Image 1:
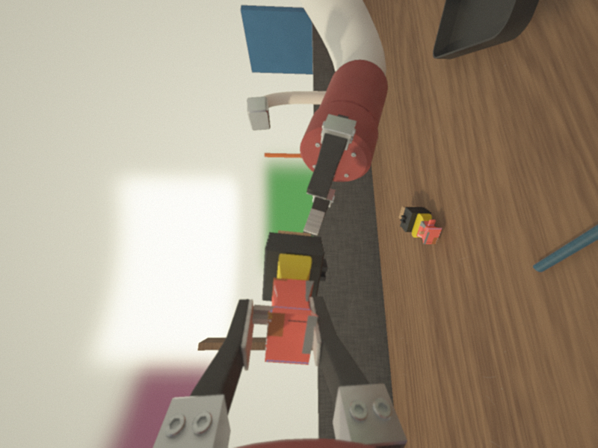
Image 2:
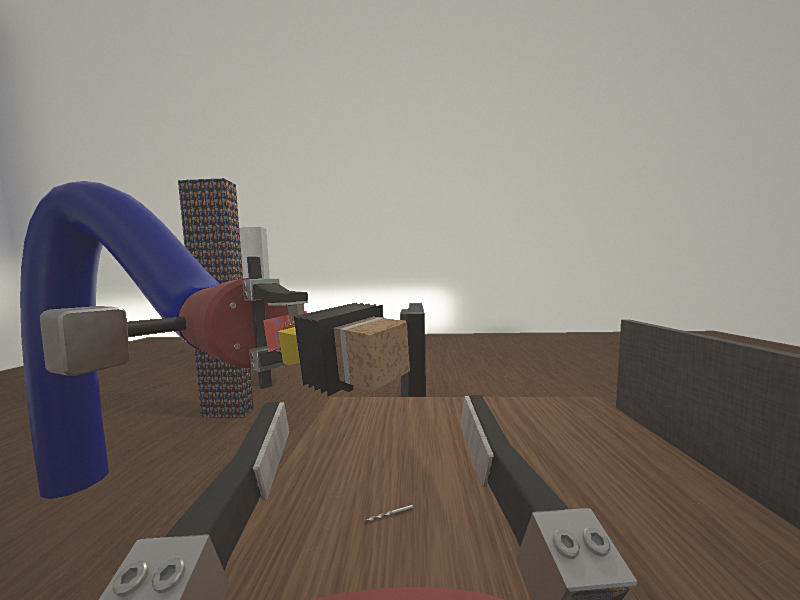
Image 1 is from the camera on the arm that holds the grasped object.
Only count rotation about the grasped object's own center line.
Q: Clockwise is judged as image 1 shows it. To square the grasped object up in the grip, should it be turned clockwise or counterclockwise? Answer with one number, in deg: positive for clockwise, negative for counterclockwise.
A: -5
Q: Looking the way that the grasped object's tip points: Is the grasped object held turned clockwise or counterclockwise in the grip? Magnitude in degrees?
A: clockwise, 5°
